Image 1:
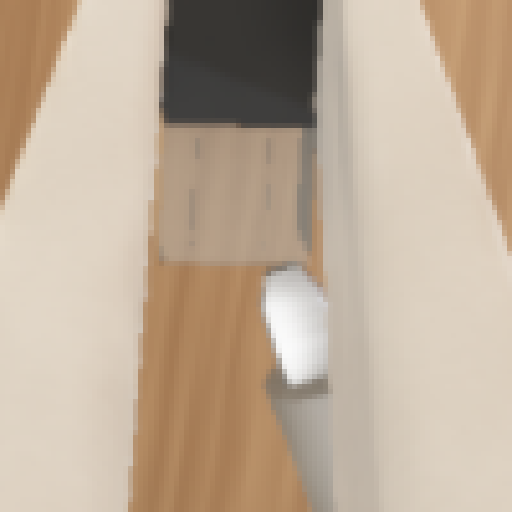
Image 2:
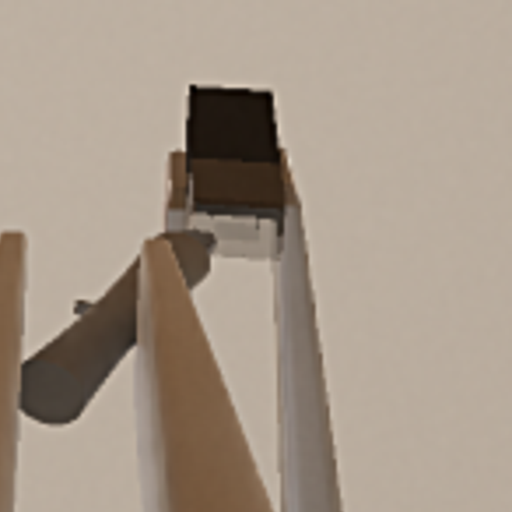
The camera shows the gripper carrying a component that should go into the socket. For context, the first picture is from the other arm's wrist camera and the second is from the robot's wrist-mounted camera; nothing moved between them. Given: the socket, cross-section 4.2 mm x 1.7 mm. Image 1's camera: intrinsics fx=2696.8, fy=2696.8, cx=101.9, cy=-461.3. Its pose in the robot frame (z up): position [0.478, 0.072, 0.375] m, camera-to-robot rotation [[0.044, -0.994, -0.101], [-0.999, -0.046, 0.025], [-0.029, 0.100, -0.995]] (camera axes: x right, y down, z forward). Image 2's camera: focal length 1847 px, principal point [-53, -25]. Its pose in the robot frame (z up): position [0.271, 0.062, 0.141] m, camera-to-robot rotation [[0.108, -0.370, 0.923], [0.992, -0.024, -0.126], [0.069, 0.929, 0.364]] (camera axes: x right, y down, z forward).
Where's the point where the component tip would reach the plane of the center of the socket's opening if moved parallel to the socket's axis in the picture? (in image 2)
[202, 228]

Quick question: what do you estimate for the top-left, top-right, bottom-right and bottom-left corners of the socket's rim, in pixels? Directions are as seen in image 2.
[214, 221], [260, 225], [259, 241], [213, 238]

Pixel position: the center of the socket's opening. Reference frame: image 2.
[236, 231]

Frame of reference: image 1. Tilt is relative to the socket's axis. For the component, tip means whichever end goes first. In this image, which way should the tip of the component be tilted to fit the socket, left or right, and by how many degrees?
Right, 18.0 degrees

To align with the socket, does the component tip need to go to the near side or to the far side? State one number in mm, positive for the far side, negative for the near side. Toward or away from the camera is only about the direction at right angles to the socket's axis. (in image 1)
-0.5

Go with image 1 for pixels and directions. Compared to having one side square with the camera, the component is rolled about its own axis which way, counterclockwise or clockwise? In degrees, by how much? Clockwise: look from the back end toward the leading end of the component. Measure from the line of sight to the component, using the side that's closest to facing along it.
Can't tell exactly from this view: probably between 27.0° clockwise and 9.0° counterclockwise. I'd look again from closer, or from another side.

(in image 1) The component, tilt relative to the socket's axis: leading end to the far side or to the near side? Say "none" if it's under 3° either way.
Near side

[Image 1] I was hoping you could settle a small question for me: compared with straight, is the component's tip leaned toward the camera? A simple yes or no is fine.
Yes

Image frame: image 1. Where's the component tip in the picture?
[282, 268]

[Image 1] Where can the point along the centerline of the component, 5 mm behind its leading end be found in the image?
[305, 342]

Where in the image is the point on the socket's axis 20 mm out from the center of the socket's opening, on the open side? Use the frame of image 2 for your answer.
[245, 355]

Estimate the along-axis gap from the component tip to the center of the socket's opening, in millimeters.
1.1

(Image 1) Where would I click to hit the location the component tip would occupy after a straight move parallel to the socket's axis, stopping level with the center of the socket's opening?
[283, 249]

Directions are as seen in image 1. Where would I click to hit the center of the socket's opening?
[228, 249]

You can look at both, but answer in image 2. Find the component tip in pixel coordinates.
[202, 234]

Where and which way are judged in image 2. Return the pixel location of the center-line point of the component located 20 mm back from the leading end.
[128, 309]

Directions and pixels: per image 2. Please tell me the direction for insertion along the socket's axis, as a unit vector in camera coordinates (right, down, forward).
[0.11, -0.38, 0.92]

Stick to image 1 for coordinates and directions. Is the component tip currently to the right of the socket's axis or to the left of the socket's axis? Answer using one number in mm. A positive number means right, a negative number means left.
3.1

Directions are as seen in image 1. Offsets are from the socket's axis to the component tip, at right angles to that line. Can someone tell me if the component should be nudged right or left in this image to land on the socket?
It should be nudged left.

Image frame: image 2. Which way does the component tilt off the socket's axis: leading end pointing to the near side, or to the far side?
Far side

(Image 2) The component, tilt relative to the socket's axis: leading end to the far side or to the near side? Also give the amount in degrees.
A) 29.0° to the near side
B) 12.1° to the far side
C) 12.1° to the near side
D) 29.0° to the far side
B

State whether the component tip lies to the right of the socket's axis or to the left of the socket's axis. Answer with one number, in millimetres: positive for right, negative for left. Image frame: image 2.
-3.1

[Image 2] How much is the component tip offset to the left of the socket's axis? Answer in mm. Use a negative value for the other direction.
3.1
